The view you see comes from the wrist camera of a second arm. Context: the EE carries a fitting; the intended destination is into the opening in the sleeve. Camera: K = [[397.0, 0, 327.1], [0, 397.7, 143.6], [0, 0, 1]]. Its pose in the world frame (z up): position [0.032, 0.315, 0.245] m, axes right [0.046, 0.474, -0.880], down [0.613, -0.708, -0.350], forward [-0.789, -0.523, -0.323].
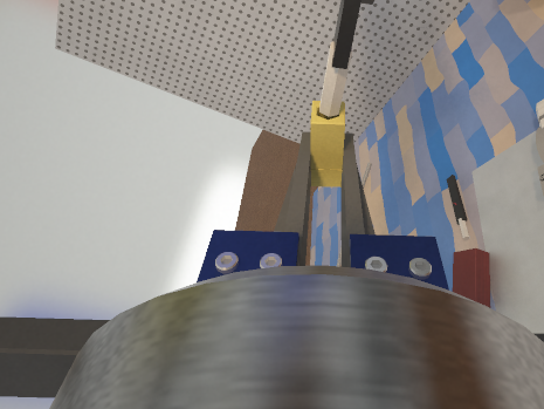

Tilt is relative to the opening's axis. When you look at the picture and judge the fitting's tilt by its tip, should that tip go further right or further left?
The tip should go further right.
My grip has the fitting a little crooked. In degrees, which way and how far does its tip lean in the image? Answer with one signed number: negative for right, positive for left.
7°
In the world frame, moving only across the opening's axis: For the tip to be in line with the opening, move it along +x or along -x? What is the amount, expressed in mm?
-x, 0.2 mm
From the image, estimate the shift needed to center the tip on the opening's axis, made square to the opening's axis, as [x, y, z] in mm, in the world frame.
[-0.2, -0.1, 0.2]
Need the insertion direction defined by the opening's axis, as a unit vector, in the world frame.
[-0.08, -0.89, -0.46]
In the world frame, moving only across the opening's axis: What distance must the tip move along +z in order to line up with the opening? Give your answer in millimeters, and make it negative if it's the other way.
0.2
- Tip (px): (329, 110)
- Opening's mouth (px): (328, 111)
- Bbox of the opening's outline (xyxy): [317, 103, 339, 118]
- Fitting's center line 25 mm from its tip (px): (346, 24)
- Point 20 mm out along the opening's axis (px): (330, 44)
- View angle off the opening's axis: 52°
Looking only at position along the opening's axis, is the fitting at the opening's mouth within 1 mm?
Yes
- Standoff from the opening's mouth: 0.4 mm
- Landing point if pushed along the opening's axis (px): (328, 111)
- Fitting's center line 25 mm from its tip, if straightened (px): (331, 22)
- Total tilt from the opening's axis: 7°
